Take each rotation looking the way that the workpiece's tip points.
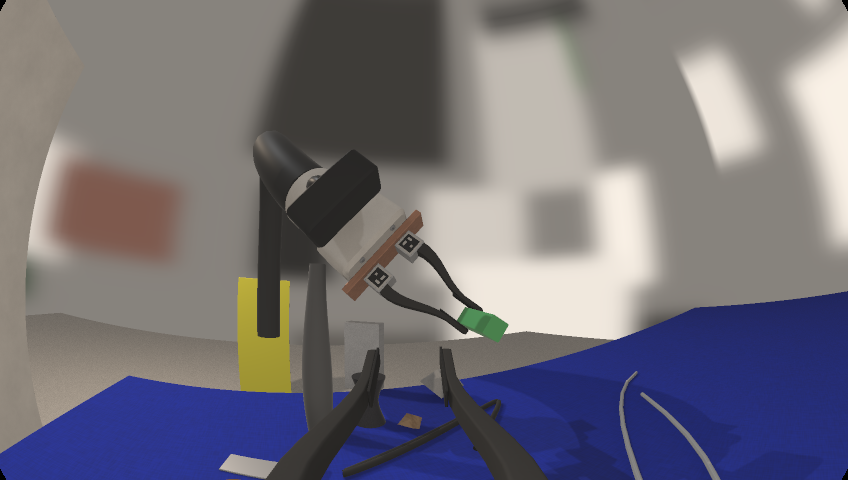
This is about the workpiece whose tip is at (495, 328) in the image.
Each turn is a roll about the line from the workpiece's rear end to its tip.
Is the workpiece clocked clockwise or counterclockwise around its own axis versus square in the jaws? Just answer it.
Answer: Clockwise
